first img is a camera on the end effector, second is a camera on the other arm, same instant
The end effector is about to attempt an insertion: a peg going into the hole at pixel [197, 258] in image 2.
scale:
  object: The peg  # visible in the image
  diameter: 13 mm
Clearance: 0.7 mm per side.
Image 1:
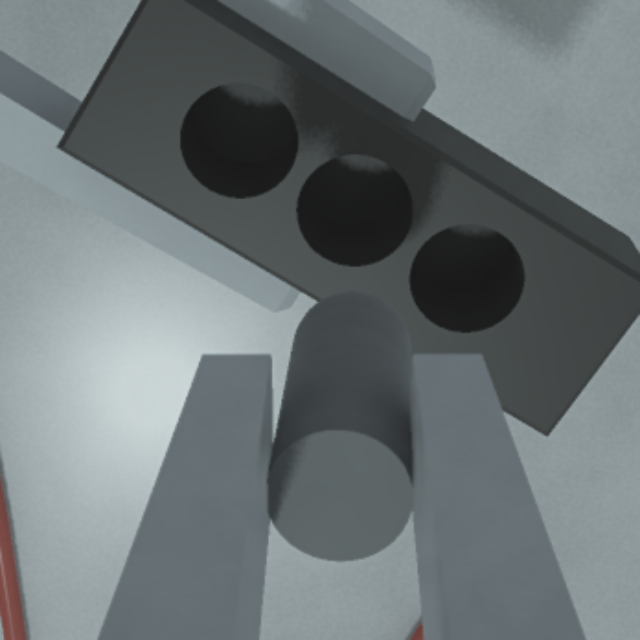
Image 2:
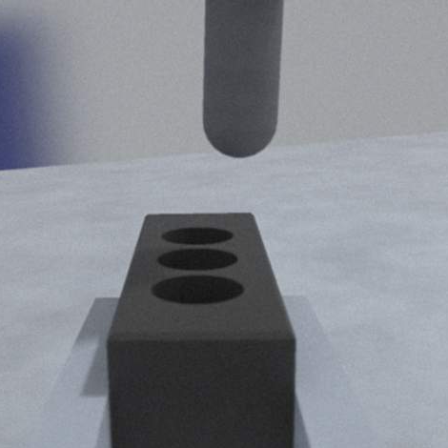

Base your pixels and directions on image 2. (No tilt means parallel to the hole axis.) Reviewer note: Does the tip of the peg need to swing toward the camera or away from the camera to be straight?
The tip needs to swing 2° toward the camera.
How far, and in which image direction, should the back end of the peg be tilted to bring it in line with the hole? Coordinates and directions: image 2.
2° to the left
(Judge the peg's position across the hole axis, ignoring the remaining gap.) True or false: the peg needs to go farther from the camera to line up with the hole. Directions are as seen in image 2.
False
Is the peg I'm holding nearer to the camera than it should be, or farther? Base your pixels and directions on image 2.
It's farther than it should be.
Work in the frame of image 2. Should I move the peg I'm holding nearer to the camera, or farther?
I should move it nearer.
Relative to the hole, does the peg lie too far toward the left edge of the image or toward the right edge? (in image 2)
It lies too far toward the right edge.
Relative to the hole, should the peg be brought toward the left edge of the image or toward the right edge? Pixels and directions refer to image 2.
It should be brought toward the left edge.
